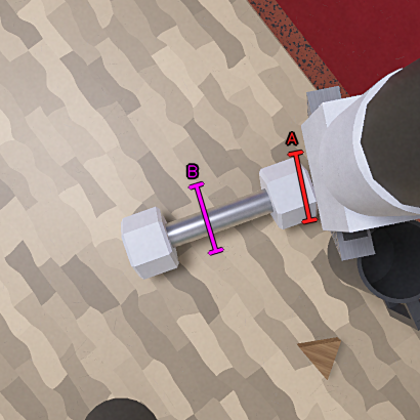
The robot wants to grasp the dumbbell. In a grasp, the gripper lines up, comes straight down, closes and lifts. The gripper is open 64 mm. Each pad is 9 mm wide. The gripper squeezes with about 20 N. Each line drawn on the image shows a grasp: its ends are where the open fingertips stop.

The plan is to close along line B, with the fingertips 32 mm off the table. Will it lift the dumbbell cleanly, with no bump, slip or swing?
No.
